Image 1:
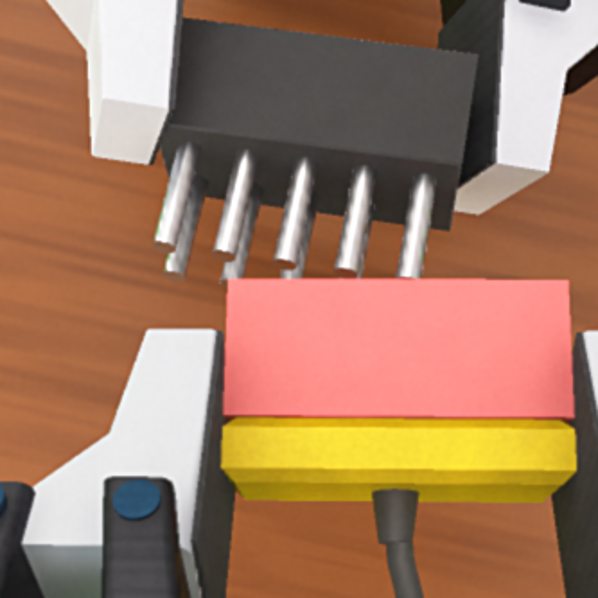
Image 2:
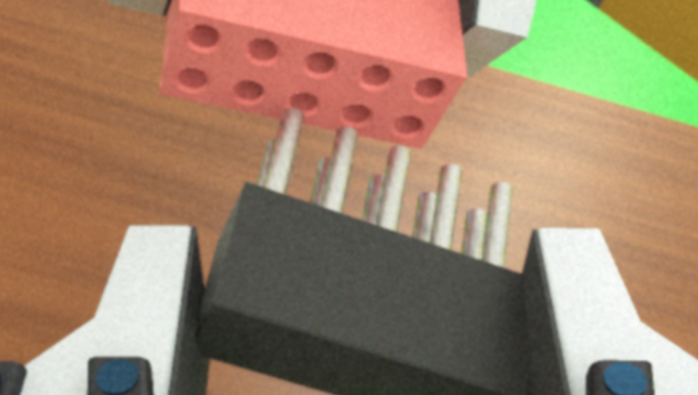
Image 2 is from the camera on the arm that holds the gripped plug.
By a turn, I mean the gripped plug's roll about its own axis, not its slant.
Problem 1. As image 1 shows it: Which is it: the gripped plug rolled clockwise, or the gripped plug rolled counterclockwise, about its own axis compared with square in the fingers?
counterclockwise
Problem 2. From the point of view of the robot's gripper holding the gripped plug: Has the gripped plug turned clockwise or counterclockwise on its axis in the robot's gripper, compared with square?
clockwise
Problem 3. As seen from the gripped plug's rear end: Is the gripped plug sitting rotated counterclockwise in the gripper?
no
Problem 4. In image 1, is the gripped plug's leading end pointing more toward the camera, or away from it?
toward
